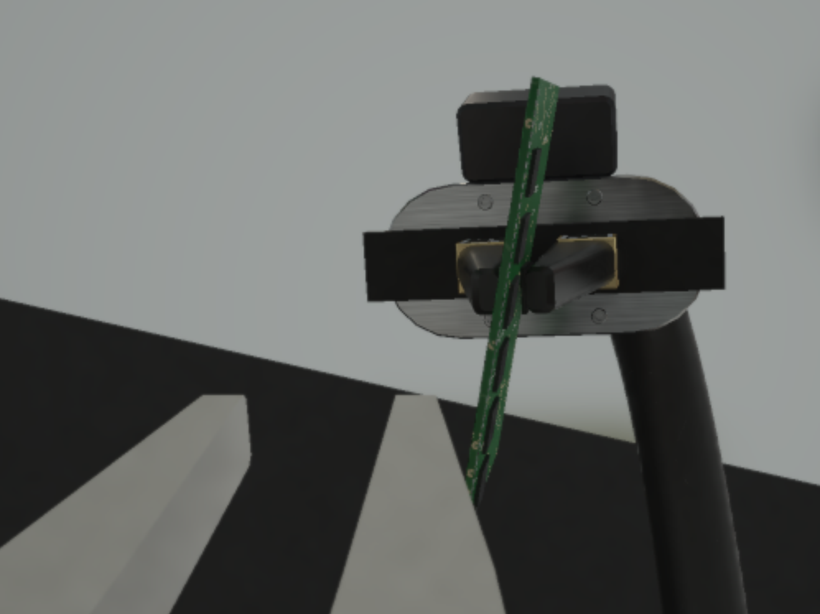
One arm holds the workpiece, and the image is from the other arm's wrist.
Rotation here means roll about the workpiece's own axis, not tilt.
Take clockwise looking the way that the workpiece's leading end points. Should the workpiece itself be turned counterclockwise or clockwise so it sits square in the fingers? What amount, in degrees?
13 degrees clockwise
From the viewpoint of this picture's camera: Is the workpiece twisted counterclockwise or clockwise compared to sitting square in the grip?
clockwise
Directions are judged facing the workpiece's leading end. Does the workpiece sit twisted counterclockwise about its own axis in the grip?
no
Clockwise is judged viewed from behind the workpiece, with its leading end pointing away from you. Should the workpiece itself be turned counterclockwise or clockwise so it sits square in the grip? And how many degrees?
13 degrees clockwise
